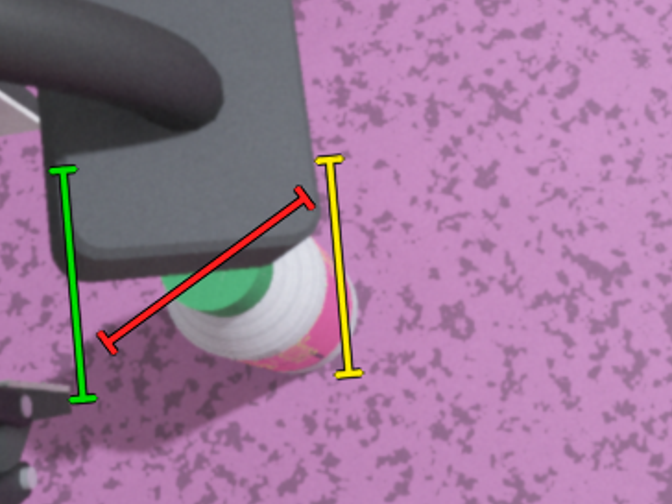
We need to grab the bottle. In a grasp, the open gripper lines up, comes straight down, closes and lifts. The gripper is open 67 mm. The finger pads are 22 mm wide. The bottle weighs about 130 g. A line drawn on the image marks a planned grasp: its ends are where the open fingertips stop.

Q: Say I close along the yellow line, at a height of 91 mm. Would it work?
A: No.
